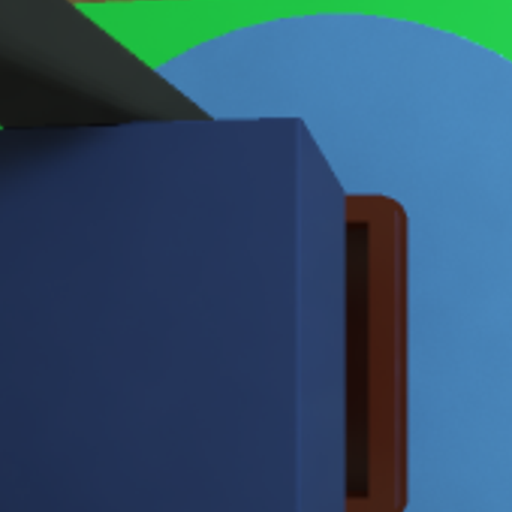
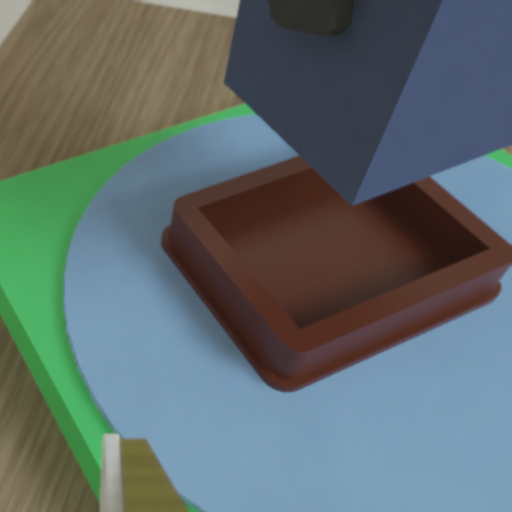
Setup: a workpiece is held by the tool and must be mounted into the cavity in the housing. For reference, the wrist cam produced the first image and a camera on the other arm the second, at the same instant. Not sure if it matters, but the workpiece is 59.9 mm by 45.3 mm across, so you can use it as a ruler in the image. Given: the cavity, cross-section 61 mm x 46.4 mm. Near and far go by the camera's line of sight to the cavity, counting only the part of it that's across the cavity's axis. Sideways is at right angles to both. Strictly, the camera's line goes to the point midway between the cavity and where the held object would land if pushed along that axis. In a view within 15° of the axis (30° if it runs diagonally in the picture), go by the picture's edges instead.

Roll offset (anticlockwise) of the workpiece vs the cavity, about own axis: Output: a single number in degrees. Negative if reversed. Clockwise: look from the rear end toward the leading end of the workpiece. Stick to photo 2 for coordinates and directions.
0
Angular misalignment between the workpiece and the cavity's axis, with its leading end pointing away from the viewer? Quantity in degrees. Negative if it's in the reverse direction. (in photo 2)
0
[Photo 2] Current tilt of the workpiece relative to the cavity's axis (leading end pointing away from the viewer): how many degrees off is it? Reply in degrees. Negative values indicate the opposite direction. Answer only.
0
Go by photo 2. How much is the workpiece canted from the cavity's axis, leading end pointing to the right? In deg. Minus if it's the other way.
0
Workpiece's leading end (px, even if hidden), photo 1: (220, 360)
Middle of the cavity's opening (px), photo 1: (265, 359)
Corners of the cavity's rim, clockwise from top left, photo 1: (165, 225), (369, 221), (369, 498), (165, 494)
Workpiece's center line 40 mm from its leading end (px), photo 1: (144, 360)
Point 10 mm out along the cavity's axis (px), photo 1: (256, 359)
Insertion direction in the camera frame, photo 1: [0.12, 0.00, 0.99]
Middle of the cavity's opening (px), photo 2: (339, 227)
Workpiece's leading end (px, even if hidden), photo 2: (391, 103)
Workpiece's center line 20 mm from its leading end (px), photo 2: (429, 17)
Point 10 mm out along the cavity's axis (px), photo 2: (352, 199)
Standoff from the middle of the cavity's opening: 38.4 mm
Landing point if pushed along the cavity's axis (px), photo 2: (338, 226)
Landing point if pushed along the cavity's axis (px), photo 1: (263, 360)
